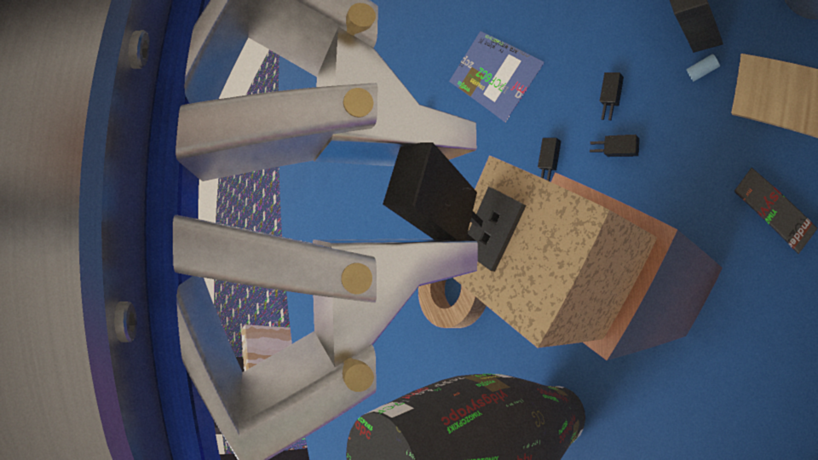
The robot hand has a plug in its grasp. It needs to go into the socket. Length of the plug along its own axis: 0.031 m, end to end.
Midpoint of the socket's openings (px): (489, 227)
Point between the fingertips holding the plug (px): (447, 199)
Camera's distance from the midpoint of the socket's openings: 9.0 cm
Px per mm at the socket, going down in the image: 4.5
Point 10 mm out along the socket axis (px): (458, 219)
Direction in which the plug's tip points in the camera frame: [0.49, 0.32, 0.81]
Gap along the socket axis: 2.2 mm
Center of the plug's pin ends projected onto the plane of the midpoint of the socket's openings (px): (483, 236)
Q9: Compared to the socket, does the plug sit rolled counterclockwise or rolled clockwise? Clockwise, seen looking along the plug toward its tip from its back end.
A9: Counterclockwise
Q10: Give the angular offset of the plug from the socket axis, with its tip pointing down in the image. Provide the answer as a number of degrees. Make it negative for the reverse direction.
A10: 13
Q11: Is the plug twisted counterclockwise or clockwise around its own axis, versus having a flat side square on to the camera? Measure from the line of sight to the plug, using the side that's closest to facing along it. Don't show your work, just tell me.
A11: Counterclockwise
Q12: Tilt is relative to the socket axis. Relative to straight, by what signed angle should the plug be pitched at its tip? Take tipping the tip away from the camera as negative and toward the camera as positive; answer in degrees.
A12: +17°
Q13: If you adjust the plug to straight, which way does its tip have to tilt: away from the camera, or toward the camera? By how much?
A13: Toward the camera, 17 degrees
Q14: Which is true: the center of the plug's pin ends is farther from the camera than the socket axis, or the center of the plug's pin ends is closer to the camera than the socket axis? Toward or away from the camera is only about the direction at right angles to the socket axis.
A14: Farther
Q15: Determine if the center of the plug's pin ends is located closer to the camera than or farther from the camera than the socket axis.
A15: Farther
